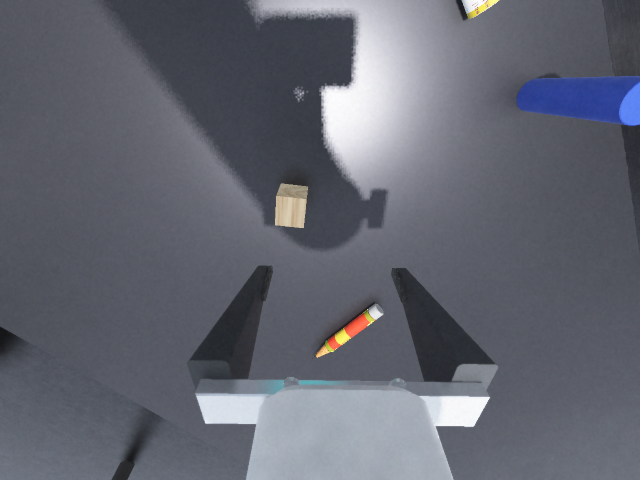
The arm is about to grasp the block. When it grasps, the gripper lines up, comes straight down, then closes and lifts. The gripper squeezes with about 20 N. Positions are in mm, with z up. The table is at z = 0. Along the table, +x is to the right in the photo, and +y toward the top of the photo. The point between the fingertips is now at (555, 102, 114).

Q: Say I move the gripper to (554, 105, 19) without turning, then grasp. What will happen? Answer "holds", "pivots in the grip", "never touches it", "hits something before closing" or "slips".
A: hits something before closing

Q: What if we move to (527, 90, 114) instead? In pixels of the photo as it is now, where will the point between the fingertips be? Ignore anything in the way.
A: (286, 286)

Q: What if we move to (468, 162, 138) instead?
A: (131, 189)

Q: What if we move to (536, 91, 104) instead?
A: (302, 274)

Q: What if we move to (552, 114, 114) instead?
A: (327, 253)

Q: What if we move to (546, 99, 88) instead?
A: (316, 250)

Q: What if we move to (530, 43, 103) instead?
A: (295, 326)

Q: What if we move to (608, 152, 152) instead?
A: (471, 223)

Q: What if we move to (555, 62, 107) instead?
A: (330, 309)
